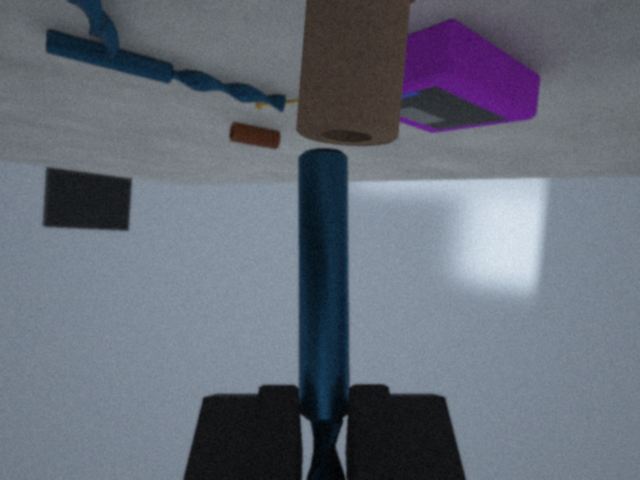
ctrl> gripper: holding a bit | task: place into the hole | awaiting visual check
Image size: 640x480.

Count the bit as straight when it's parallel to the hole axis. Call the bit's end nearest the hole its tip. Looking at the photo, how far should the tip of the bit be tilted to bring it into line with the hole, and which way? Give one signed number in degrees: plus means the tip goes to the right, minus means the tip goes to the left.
5°
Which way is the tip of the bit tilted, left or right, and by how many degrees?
Left, 5 degrees
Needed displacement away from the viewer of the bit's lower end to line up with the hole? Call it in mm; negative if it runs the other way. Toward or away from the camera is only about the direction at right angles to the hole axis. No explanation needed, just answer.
0
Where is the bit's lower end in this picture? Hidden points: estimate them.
(323, 153)
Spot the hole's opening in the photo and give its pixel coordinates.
(346, 136)
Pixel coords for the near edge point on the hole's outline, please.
(347, 130)
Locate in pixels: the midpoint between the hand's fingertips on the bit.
(323, 420)
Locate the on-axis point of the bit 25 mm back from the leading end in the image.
(323, 303)
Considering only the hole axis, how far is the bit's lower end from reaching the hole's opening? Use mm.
3 mm
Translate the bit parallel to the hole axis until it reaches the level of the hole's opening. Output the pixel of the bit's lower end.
(324, 134)
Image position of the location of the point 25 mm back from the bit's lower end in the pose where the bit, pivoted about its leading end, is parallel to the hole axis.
(310, 300)
